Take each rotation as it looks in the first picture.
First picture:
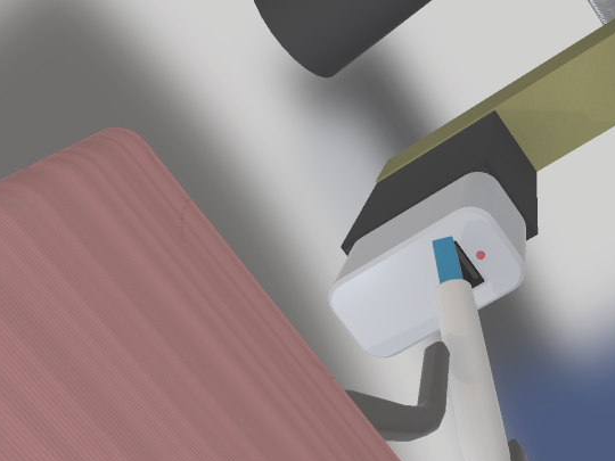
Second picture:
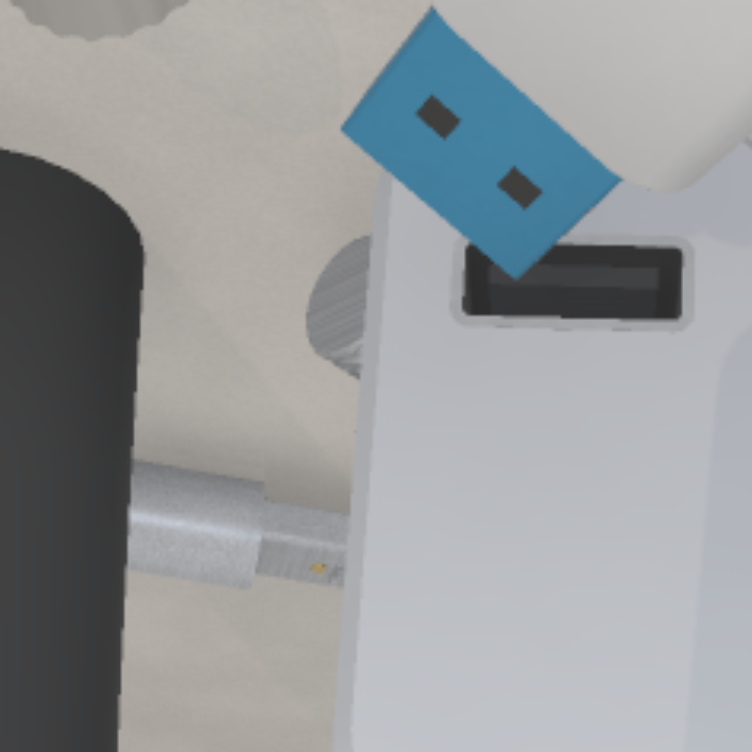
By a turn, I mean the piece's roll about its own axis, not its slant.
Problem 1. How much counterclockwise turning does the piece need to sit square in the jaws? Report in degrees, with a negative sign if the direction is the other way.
25
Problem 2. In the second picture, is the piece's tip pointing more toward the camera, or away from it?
away
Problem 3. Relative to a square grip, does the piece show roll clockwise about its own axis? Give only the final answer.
yes
